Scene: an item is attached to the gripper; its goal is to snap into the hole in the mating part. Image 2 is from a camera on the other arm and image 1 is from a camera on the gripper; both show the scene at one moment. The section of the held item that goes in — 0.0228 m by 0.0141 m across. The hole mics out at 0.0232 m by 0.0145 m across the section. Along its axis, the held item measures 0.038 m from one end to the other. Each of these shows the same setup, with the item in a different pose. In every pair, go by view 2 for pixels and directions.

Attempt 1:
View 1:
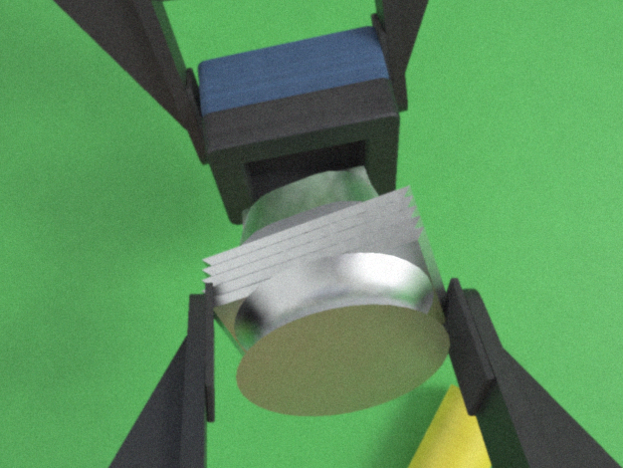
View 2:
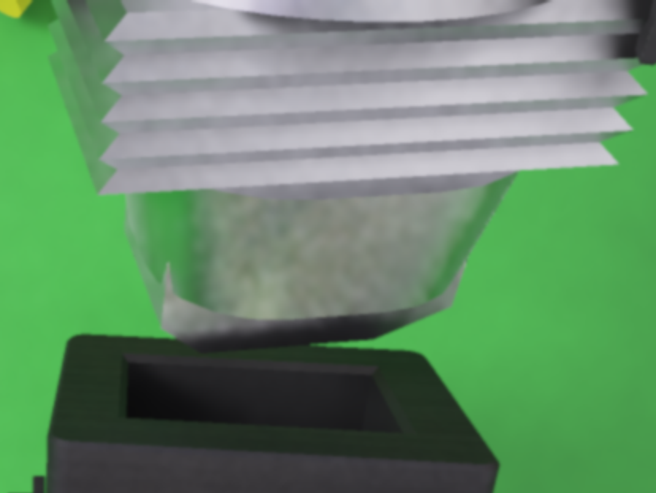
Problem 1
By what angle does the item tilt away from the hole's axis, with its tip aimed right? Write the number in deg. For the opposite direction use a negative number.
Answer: -3
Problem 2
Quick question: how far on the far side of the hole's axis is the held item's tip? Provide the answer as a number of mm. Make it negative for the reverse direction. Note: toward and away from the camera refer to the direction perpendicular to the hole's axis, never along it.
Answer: -3.1

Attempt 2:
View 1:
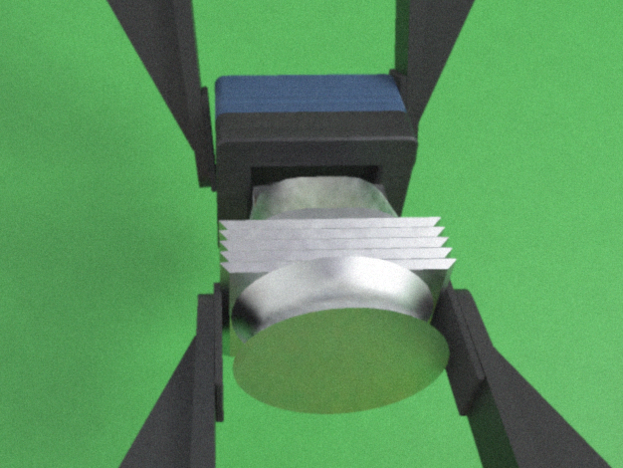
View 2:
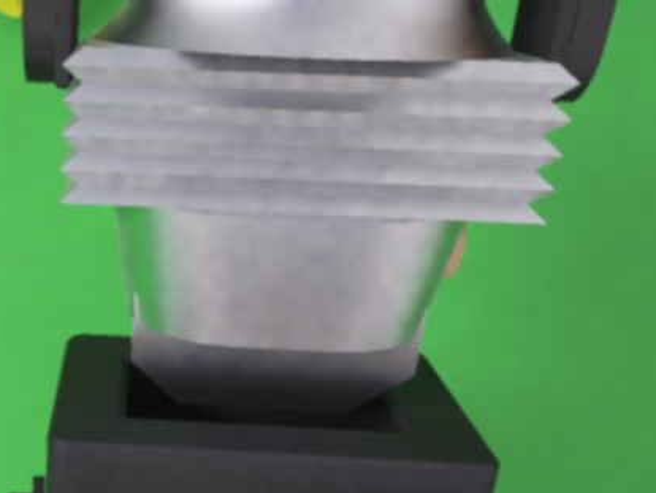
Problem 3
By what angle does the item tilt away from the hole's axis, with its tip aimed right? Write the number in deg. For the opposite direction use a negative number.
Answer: 0
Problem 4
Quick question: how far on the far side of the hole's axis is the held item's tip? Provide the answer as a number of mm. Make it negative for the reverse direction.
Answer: 0.0

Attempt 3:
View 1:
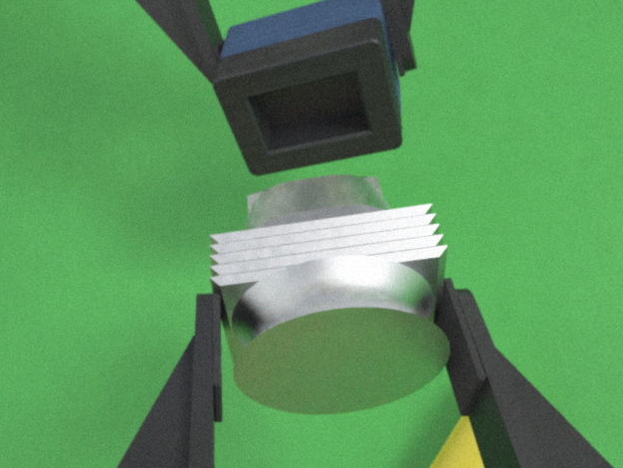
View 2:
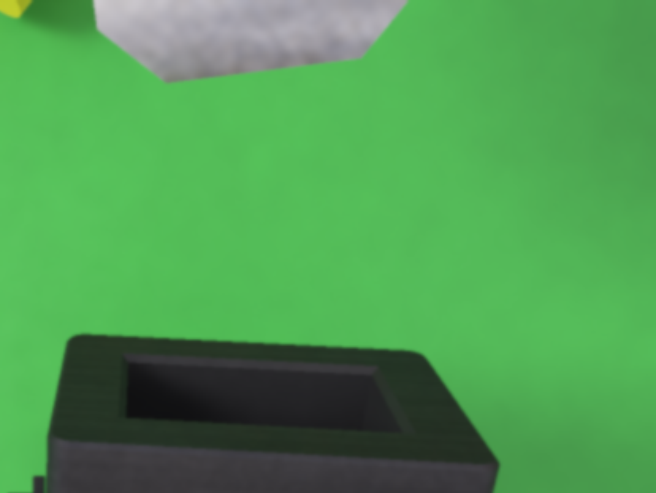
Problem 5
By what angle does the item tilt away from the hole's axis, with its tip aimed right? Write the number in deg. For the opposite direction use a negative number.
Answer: +10
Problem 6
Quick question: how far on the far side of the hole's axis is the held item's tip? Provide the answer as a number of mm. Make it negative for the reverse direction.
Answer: +0.2
